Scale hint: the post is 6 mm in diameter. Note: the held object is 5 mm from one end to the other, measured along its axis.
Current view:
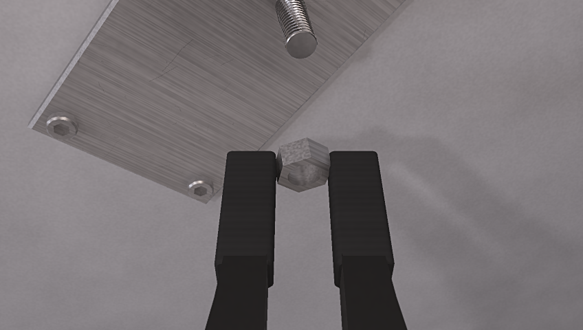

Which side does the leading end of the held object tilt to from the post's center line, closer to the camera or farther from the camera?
closer
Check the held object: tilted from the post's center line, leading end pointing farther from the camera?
no
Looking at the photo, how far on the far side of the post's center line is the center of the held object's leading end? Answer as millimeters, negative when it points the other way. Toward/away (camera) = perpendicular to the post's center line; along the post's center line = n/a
20
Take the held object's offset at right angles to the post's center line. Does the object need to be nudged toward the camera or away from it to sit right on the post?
Toward it
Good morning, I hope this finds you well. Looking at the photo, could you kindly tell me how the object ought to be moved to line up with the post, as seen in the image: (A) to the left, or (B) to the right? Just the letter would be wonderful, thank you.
B
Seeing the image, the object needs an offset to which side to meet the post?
The right
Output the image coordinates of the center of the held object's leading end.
[300, 154]
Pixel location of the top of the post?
[301, 45]
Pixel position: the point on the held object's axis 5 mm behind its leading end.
[304, 175]
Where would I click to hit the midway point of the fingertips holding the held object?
[302, 163]
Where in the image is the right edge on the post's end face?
[317, 41]
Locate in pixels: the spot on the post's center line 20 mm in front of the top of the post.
[321, 115]
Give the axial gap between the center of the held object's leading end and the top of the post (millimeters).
6 mm
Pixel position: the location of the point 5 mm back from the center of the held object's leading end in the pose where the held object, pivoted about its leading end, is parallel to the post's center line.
[304, 172]
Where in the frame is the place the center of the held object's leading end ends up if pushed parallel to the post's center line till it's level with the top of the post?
[295, 134]
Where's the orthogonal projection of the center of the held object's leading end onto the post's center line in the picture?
[307, 65]
